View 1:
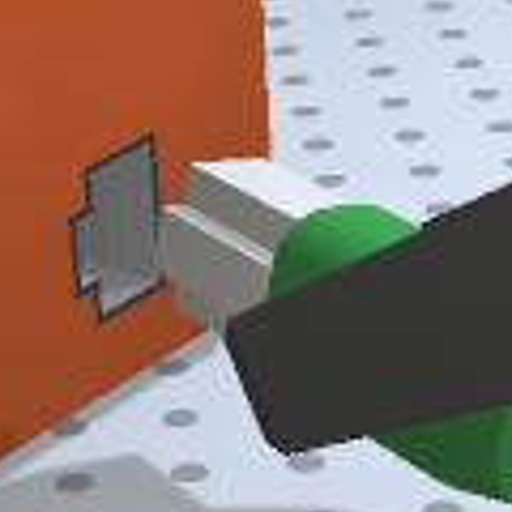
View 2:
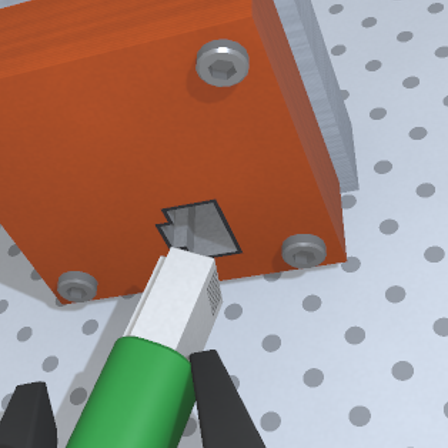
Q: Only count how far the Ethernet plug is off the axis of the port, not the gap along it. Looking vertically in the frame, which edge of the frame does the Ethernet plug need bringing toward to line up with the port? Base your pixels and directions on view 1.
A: The bottom edge

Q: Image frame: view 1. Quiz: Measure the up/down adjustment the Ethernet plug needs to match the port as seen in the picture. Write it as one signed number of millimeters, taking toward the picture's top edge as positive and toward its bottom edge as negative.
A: -1.6 mm

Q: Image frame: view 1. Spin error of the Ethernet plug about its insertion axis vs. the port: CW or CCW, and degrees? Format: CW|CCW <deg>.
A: CW 12

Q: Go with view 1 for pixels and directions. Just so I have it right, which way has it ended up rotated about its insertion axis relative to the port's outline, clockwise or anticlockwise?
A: Clockwise

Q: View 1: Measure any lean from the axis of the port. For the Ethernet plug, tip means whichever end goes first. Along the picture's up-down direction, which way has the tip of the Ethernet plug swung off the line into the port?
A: Upward

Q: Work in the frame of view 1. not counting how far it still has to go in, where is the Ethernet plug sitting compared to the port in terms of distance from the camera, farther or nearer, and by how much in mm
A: nearer, 0.7 mm

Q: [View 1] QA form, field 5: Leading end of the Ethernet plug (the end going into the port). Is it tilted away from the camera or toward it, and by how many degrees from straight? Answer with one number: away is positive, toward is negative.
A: 18°
